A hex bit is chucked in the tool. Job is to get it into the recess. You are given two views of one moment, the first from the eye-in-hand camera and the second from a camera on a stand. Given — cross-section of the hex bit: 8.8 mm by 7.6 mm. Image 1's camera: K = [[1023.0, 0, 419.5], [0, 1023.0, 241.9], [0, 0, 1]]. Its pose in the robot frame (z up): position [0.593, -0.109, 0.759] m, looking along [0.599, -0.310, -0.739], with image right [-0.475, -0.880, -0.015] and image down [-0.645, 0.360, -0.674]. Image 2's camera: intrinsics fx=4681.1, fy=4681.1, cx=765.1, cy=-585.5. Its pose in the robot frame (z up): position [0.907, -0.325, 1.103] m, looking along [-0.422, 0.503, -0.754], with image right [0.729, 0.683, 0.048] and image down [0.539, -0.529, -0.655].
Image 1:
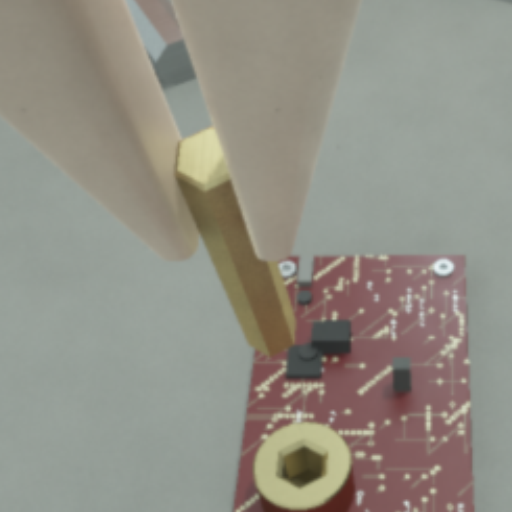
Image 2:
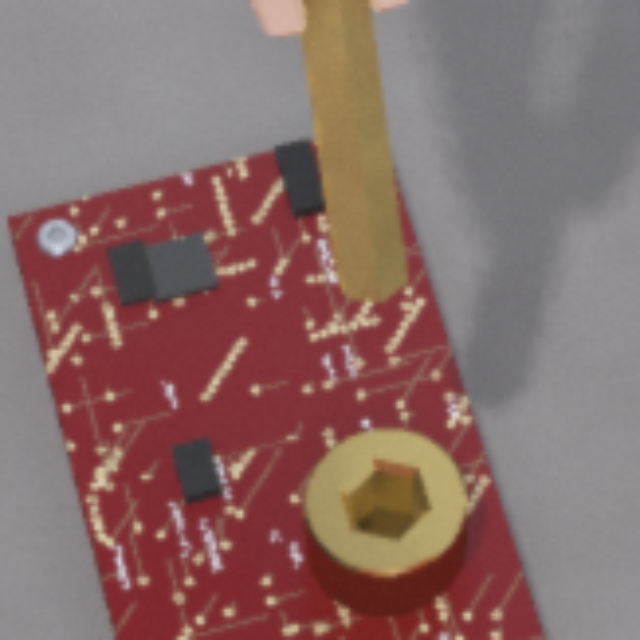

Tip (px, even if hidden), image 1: [272, 333]
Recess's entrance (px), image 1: [302, 463]
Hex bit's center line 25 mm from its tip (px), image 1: [250, 273]
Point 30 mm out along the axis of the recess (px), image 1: [285, 378]
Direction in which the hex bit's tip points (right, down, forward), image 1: [0.00, 0.43, 0.90]
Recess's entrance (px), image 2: [385, 499]
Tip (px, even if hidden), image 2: [372, 281]
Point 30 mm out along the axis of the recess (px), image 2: [381, 378]
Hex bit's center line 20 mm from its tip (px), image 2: [354, 153]
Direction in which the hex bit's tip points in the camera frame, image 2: [0.06, 0.83, 0.55]
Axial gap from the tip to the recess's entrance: 47.5 mm
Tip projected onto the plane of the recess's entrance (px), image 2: [378, 477]
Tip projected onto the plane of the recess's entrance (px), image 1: [301, 476]
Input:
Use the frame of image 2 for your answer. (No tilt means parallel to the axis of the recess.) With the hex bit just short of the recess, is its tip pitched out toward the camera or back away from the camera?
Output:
Out toward the camera
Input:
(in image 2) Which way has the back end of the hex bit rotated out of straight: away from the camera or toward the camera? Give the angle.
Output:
Away from the camera, 16°
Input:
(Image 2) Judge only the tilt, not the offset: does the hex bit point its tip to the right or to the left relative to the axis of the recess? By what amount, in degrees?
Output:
5 degrees right
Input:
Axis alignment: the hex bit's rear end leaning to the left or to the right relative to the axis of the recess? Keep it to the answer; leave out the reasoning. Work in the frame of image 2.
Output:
Left
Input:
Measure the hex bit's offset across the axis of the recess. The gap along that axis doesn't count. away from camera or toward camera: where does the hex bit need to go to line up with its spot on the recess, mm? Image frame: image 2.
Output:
toward camera, 3.0 mm
